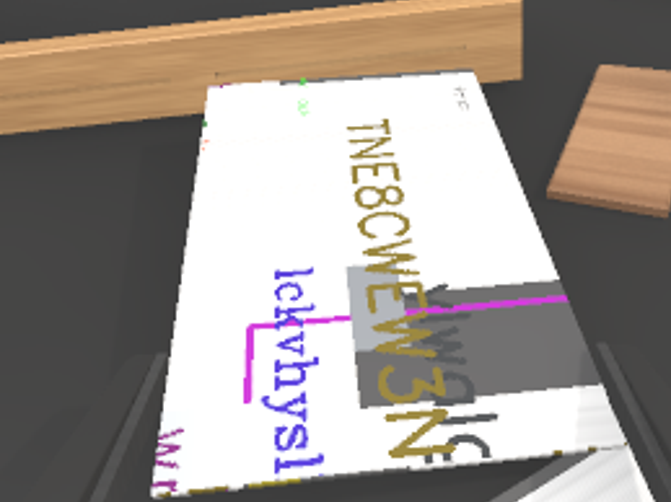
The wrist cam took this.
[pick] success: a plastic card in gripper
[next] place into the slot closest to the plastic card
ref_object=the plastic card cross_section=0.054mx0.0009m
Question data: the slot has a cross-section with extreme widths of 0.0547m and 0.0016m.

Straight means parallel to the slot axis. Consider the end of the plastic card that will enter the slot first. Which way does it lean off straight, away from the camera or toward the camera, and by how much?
Toward the camera, 4°
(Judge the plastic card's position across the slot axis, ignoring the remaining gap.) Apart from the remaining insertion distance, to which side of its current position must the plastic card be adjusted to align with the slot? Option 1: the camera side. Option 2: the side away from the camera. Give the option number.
2
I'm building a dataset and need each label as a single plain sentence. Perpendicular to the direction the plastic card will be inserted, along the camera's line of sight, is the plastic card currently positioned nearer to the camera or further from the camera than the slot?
It is positioned nearer to the camera.
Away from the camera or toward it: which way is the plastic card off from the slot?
toward
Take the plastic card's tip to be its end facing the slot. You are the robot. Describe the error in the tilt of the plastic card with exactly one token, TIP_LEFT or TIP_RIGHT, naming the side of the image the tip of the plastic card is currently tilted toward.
TIP_LEFT
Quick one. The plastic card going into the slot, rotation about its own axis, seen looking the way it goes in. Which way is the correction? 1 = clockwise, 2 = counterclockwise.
2
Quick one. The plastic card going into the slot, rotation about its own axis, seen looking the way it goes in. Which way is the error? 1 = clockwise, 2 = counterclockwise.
1
